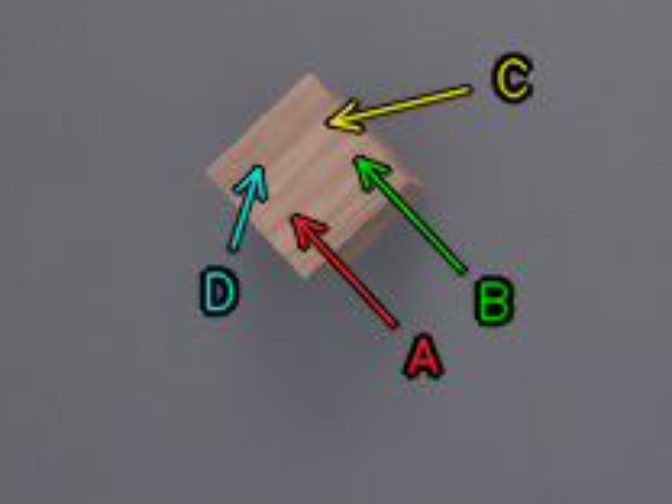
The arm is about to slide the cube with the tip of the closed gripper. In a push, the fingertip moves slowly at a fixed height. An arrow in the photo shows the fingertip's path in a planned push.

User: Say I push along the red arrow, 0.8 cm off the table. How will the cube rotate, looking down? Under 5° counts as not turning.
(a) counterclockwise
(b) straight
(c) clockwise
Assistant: c
